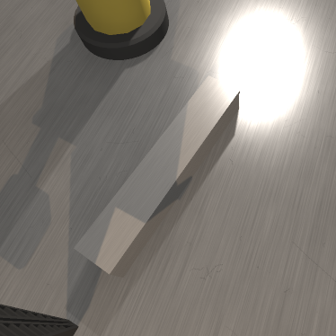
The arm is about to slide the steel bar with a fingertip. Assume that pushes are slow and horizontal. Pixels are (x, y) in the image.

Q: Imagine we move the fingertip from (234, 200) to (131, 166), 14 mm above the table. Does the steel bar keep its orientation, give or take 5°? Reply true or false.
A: false
